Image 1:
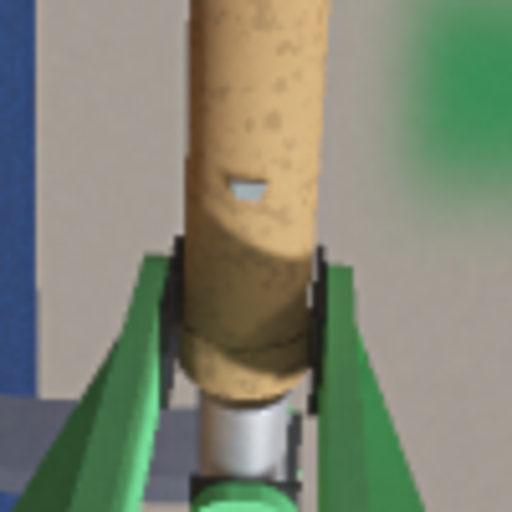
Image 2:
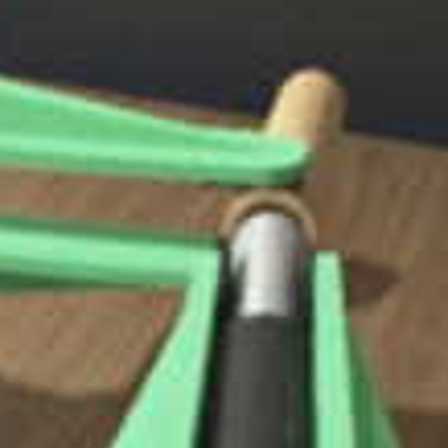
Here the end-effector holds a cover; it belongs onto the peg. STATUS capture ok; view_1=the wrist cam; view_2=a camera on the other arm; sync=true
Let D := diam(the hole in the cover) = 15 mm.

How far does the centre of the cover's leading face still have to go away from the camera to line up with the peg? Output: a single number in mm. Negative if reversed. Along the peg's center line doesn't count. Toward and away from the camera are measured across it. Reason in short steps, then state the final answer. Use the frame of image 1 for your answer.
Image 1: leading end at (243, 360), peg at (244, 379)
Image 2: leading end at (271, 235), peg at (270, 244)
Let g be the gap along the axis, d the offset away from image 1's camera, and s the offset to the right in image 1
s ≈ -0.2 mm
In image 1 it looks 2.9 mm out along the axis: 0.73 g + 0.69 d = 2.9
In image 2 it looks -0.1 mm across the axis (right is positive): 1.0 d - 0.02 s = -0.1
Solving: g = 4.1 mm, d = -0.1 mm
Answer: 0.1
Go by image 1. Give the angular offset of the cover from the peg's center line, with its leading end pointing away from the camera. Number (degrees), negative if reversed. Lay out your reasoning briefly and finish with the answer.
Leading end at (243, 360)
50 mm back along its center line: (257, 48)
If it were straight, that would be at (257, 67)
The difference has a component of 22.0 px further from the camera
At about 3.59 px/mm, that's 22.0 / 3.59 = 6.1 mm
Its back end leans asin(6.1 / 50) = 7° that way, so its leading end points nearer to the camera
Answer: -7
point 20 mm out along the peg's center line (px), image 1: (249, 278)
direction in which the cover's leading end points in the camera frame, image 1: [-0.04, 0.94, 0.35]
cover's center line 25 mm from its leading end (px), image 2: (287, 183)
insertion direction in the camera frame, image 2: [-0.02, 0.35, -0.94]
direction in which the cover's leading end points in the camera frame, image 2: [-0.14, 0.34, -0.93]
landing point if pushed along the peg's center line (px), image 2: (270, 245)
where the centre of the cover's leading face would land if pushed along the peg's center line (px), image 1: (243, 380)
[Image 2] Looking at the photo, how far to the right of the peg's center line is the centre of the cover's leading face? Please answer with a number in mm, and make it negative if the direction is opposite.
-0.1
